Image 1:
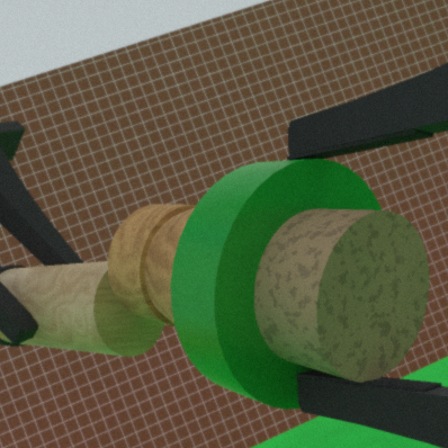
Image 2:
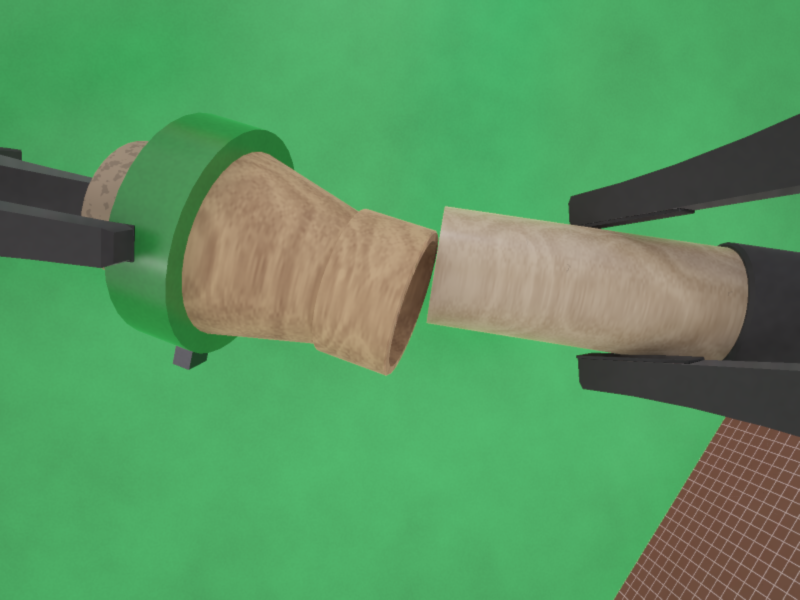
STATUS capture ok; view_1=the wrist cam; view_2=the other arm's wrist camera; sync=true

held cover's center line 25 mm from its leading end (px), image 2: (293, 263)
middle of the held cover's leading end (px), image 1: (155, 261)
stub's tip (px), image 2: (435, 265)

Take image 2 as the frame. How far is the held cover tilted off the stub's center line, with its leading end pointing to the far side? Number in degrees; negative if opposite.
-6.4
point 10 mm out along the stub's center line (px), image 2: (387, 257)
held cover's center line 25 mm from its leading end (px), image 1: (224, 272)
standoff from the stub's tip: 2.9 mm

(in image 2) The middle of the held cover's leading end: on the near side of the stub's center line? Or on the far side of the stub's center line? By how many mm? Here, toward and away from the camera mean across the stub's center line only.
9.8 mm to the near side
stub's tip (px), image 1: (131, 308)

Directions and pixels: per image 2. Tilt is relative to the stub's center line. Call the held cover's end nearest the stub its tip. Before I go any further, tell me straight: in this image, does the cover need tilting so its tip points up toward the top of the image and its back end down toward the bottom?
Yes

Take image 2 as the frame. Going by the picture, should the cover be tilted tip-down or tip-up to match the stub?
tip-up
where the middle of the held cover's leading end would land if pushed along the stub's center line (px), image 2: (428, 306)
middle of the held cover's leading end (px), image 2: (413, 304)
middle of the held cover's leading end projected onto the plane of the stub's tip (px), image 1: (147, 262)
